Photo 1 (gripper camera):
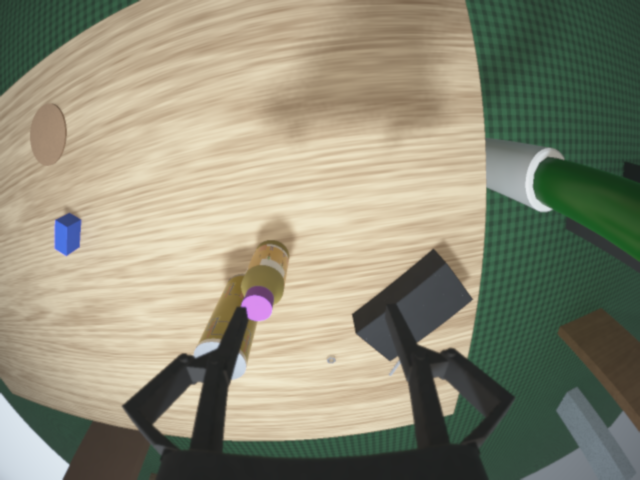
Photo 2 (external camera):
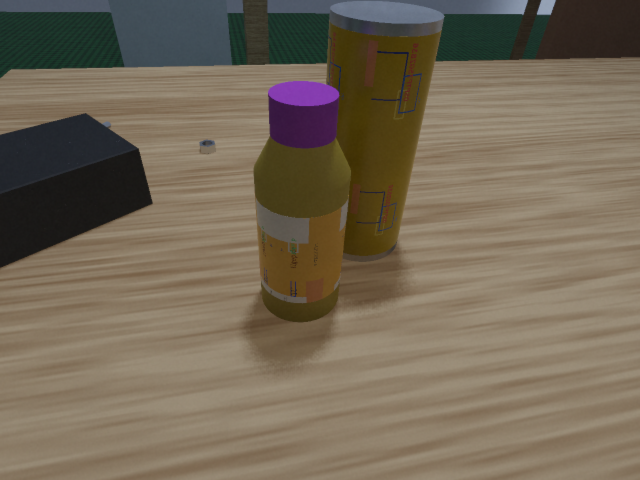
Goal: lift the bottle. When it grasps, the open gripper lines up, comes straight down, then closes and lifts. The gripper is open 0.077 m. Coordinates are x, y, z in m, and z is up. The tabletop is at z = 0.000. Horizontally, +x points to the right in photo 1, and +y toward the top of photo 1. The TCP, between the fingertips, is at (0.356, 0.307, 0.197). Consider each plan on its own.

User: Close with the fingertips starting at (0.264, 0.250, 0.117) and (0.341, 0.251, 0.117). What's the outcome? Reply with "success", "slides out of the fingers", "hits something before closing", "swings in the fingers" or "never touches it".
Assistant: never touches it

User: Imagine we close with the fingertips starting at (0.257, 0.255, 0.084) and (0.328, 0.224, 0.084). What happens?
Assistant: It slips out of the fingers as they lift.

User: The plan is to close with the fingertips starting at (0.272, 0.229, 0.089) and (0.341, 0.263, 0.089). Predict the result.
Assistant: A finger hits the can on the way in.

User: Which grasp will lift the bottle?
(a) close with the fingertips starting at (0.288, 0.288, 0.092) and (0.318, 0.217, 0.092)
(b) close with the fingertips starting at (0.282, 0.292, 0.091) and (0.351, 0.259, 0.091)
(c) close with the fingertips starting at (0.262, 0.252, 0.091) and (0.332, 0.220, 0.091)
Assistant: (a)

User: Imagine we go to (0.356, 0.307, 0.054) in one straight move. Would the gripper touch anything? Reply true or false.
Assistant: false

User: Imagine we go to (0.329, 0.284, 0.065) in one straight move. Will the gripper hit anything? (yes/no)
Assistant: no

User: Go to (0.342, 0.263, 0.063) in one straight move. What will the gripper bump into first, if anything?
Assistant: The bottle
